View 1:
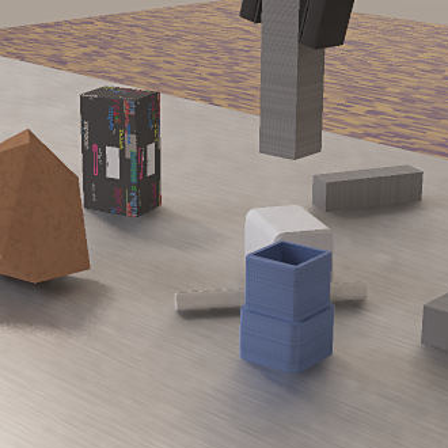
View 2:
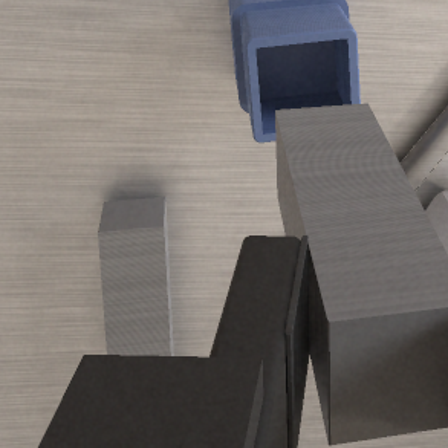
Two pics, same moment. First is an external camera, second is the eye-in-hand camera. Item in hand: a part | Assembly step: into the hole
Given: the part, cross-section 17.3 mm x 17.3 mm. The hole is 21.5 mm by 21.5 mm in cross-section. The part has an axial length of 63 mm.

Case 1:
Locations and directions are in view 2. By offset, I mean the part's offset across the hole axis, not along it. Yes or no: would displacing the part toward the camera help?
No

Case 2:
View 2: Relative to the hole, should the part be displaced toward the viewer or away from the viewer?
Away from the viewer

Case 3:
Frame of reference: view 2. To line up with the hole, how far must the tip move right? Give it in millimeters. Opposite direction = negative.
1.0

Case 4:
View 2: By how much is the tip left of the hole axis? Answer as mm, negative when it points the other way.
1.0
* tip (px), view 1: (290, 152)
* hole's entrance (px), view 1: (288, 253)
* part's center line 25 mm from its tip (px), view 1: (292, 88)
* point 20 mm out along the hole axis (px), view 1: (290, 206)
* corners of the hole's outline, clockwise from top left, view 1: (251, 254), (282, 241), (325, 252), (296, 265)
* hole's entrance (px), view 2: (305, 86)
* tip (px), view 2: (322, 149)
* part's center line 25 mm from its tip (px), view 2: (345, 215)
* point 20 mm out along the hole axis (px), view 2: (317, 119)
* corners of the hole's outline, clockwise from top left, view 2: (255, 48), (347, 38), (352, 123), (262, 134)
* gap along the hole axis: 43.0 mm
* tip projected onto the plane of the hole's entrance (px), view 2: (295, 71)
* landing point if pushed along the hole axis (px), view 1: (287, 257)

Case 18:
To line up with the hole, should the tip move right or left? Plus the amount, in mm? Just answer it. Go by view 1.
0.6 mm right
